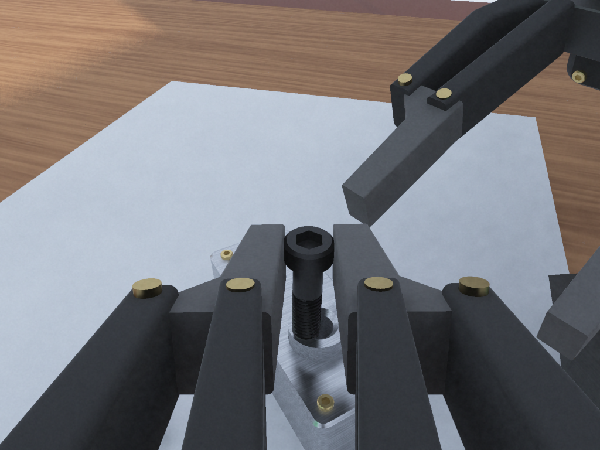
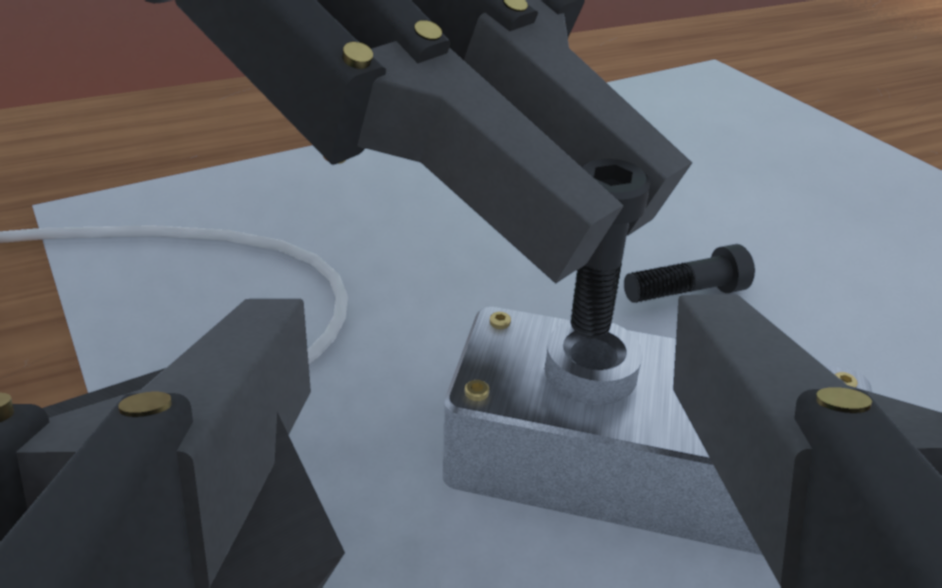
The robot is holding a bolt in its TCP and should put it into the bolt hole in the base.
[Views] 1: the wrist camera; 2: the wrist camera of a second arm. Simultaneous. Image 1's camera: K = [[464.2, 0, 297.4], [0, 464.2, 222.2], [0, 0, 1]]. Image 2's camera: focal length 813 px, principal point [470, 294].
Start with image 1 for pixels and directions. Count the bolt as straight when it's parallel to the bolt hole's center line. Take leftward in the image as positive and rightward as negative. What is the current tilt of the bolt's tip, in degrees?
2°
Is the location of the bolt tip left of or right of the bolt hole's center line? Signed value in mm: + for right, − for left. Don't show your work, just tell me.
-3.5
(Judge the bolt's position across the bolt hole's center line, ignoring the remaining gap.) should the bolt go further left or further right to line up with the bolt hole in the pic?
further right
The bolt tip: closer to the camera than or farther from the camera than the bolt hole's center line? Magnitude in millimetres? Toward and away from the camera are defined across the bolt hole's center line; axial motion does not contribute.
3.9 mm closer
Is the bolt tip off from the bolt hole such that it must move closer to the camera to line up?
No
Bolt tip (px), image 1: [305, 330]
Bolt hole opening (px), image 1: [318, 322]
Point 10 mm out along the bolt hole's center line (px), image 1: [318, 298]
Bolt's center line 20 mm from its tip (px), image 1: [307, 278]
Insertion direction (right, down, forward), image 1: [0.02, 0.79, 0.61]
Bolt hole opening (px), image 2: [594, 348]
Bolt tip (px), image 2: [590, 324]
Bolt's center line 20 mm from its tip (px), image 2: [603, 238]
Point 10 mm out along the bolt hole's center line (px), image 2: [602, 306]
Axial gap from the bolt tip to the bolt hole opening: 1.4 mm
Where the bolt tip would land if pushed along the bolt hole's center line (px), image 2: [589, 330]
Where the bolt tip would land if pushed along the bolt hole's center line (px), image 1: [306, 333]
